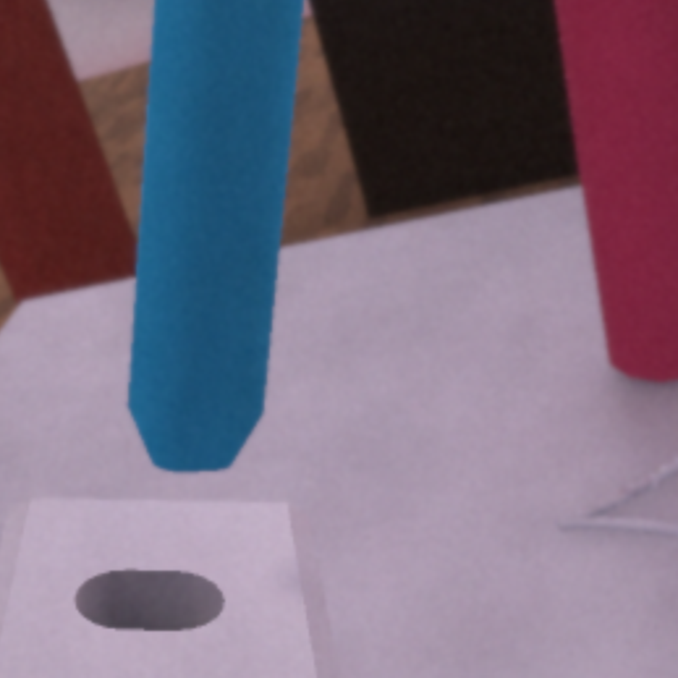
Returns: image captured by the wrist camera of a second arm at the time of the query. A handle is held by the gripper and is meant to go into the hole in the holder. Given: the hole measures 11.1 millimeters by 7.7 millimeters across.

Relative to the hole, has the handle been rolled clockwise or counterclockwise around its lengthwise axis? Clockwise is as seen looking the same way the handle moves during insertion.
Counterclockwise
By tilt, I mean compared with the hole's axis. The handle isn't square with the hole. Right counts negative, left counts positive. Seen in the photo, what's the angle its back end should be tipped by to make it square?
3°
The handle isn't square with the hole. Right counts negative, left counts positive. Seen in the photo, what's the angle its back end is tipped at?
-3°
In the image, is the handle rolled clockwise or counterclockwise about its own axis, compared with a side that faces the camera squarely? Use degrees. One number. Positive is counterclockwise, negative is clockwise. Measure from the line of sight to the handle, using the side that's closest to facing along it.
22
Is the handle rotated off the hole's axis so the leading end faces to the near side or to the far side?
Near side
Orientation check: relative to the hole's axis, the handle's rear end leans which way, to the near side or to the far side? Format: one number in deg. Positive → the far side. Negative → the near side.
8
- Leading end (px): (191, 462)
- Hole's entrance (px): (149, 599)
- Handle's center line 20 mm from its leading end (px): (215, 177)
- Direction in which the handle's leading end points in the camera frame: [-0.07, 0.96, 0.27]
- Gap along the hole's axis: 11.5 mm
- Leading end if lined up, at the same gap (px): (151, 462)
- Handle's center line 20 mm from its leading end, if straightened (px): (199, 185)
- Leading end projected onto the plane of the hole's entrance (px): (188, 598)
